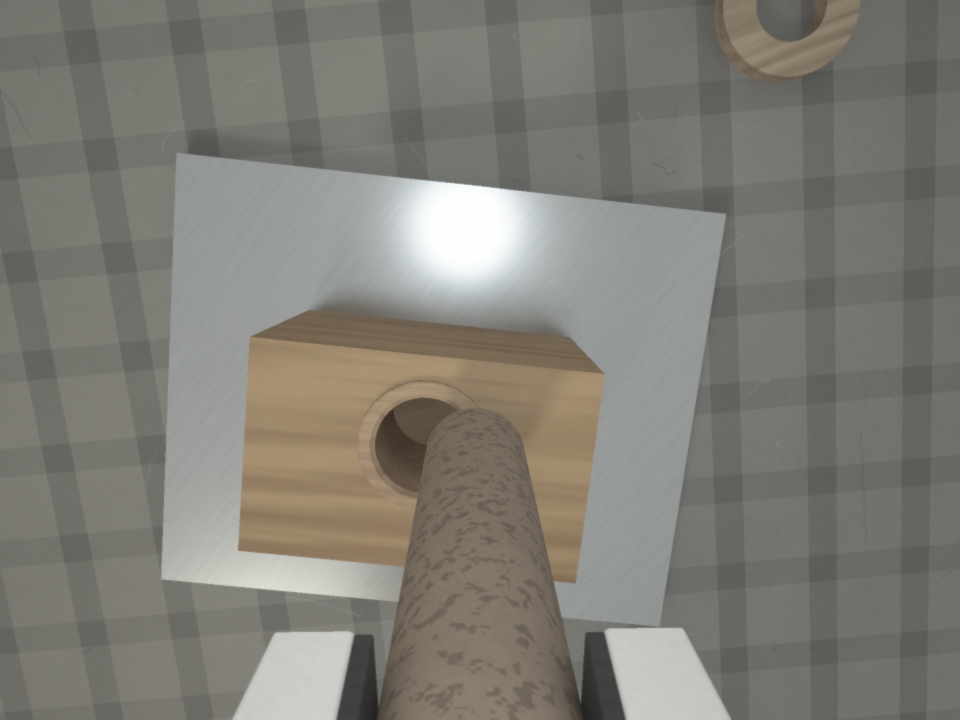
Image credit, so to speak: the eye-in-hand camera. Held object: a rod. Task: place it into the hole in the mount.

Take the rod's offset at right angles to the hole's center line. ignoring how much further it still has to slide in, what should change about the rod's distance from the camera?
make it farther
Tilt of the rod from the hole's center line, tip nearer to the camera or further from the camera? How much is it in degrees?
2° nearer
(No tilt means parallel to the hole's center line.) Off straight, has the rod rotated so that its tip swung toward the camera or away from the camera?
Toward the camera
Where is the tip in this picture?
(475, 455)
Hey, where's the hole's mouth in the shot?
(424, 447)
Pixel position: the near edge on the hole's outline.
(429, 399)
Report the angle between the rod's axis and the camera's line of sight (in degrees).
20
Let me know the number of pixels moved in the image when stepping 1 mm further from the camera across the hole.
4.1
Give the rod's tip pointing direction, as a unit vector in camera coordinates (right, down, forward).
[-0.01, -0.20, 0.98]
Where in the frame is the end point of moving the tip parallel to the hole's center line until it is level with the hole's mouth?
(475, 445)
